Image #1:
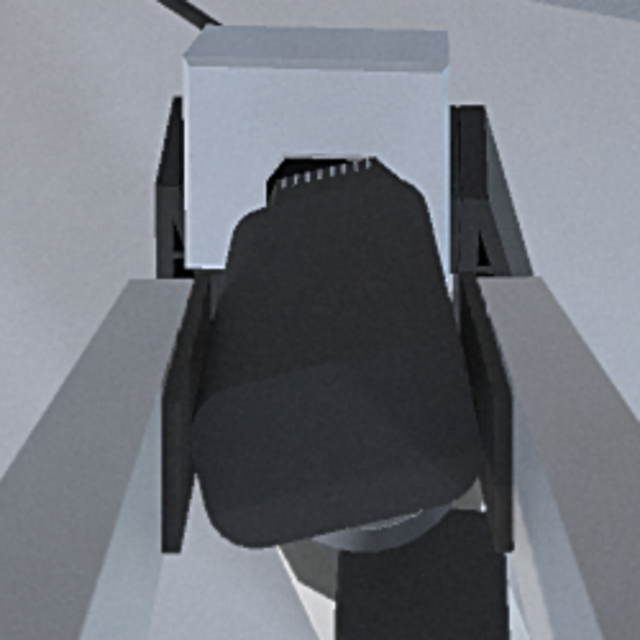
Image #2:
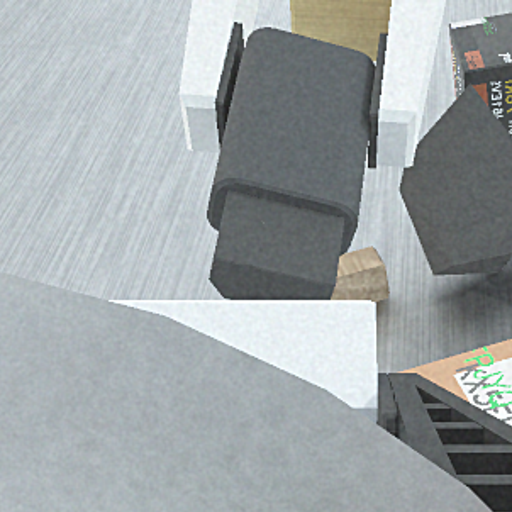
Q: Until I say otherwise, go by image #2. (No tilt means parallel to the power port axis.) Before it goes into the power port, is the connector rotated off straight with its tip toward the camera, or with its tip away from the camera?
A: It's rotated with its tip toward the camera.

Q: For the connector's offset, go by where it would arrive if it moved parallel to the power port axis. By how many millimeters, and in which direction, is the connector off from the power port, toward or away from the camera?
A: 5.3 mm away from the camera

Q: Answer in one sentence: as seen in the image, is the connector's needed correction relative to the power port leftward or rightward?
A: Its needed correction is leftward.

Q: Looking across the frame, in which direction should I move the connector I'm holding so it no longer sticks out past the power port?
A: To the left.

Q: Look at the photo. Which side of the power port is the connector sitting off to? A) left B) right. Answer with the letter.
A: B

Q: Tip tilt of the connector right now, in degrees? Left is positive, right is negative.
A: +6°
